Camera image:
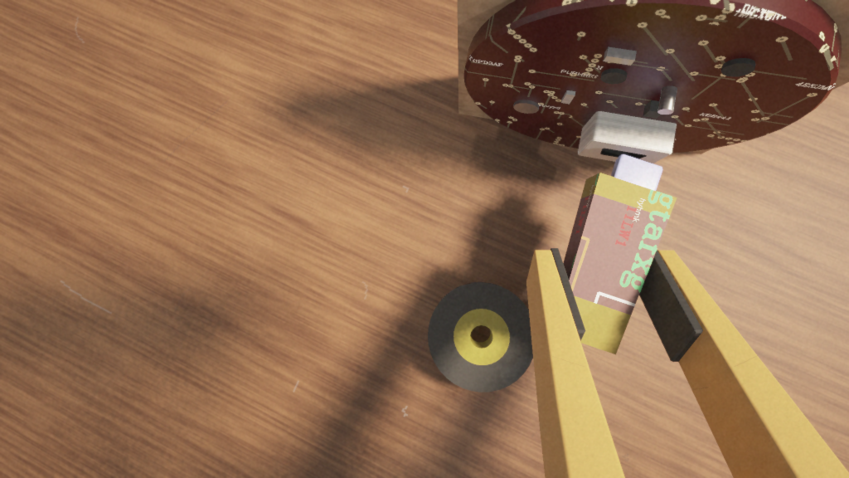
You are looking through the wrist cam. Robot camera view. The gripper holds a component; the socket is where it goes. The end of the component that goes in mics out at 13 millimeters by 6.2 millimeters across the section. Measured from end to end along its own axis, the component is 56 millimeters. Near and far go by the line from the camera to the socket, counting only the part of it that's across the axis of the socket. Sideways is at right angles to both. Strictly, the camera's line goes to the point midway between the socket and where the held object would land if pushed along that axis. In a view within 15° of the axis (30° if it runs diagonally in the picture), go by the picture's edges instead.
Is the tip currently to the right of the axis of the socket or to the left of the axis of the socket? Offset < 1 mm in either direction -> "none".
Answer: right
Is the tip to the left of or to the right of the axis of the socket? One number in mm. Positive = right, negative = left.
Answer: 4.9
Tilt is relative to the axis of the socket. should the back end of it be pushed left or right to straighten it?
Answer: right
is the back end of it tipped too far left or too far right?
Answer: left
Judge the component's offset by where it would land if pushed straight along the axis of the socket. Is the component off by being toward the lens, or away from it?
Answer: Toward the lens, 4.0 mm.
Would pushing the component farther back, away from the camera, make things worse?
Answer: No
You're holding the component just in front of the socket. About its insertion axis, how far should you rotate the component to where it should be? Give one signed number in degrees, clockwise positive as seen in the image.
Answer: -4°
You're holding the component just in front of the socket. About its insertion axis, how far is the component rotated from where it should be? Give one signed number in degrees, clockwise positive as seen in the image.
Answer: +4°
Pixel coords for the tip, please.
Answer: (637, 162)
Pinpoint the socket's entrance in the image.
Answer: (621, 154)
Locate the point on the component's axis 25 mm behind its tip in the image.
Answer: (611, 241)
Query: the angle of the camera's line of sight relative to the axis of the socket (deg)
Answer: 72
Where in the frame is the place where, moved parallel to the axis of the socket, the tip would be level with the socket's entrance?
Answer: (639, 151)
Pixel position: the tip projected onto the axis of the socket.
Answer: (619, 165)
